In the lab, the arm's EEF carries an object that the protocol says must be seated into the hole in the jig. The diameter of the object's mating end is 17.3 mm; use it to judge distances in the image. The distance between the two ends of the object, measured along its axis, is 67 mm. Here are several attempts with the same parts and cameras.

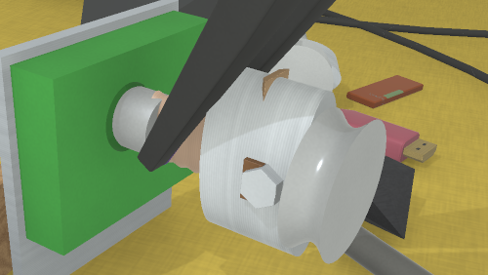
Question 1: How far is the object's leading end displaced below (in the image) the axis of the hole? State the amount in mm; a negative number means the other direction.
-0.5
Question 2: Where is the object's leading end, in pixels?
(131, 116)

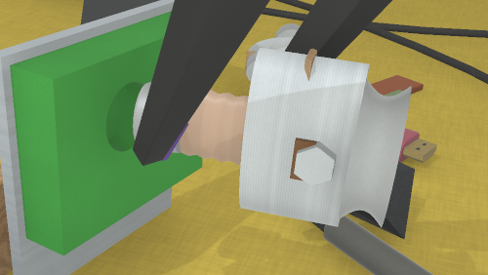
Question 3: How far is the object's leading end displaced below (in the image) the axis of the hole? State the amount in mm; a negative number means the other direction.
-2.1
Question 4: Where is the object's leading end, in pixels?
(143, 114)
